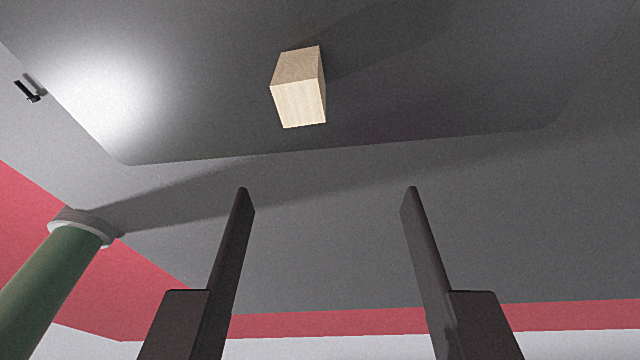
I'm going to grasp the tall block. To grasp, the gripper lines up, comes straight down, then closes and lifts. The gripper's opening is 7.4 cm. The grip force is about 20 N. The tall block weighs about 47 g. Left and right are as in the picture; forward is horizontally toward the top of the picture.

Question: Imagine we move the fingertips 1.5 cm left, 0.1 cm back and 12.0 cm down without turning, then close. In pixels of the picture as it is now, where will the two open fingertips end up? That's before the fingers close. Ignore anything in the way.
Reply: [263, 89] and [351, 87]

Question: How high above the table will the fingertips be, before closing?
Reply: 3.5 cm

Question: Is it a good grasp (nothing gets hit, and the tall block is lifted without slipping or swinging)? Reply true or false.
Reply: true

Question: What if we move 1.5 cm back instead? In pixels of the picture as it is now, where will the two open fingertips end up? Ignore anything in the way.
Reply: [257, 217] and [395, 217]

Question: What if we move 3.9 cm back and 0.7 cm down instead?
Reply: [266, 230] and [384, 230]
